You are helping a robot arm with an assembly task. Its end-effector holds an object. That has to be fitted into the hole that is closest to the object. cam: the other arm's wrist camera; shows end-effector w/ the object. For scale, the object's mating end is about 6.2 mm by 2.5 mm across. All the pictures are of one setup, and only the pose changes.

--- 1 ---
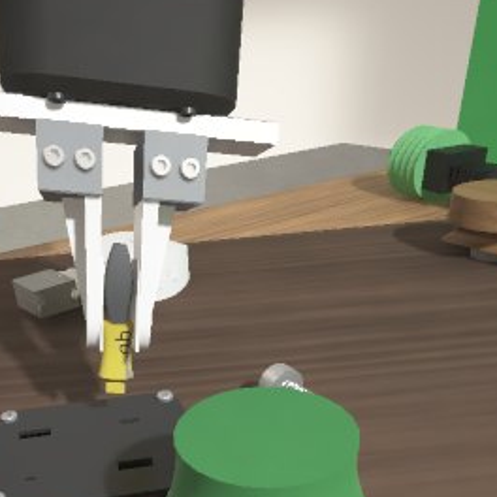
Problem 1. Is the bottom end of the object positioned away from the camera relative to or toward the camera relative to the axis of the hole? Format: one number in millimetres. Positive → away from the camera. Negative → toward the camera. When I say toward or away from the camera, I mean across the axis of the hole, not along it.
0
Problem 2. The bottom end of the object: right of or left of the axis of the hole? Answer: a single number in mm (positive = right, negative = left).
-3
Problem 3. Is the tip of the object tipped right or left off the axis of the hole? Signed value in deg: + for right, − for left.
-10
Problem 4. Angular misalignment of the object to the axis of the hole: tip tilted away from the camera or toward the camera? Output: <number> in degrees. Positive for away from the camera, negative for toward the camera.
-1
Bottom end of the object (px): (115, 391)

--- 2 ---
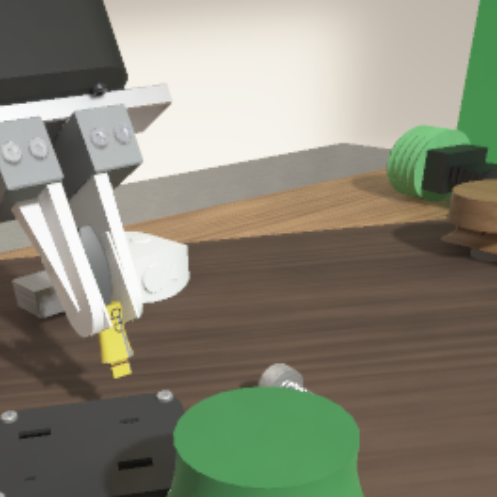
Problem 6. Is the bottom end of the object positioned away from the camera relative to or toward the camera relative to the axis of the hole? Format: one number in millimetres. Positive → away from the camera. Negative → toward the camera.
5
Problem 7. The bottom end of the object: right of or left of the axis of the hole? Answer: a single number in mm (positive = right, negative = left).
0
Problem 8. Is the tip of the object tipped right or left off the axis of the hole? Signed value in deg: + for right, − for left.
6
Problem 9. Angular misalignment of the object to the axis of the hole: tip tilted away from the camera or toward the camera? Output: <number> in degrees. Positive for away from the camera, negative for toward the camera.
-10
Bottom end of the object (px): (122, 375)

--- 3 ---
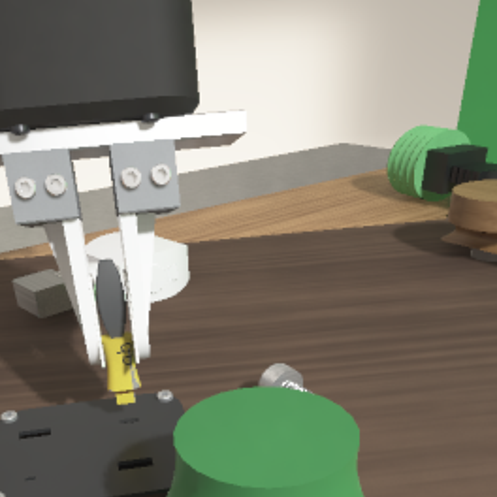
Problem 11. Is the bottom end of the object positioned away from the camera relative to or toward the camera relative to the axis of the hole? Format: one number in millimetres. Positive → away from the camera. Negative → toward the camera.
0
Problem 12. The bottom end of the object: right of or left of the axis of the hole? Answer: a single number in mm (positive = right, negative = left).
0
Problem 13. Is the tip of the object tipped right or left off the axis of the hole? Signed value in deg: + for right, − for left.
0
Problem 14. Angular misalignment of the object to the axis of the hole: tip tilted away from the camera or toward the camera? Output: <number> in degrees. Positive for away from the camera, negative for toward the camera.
0
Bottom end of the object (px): (126, 401)
